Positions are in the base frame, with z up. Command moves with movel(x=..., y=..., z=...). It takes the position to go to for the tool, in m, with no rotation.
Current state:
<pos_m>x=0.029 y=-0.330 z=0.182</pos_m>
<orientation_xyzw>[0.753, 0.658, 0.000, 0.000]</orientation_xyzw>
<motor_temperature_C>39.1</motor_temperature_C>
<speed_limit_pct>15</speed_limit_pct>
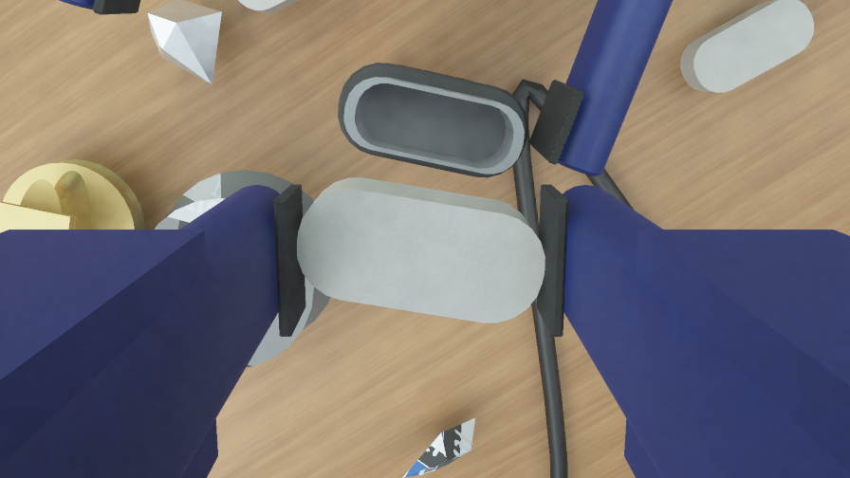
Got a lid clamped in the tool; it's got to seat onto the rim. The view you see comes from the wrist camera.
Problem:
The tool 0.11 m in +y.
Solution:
movel(x=0.029, y=-0.220, z=0.182)
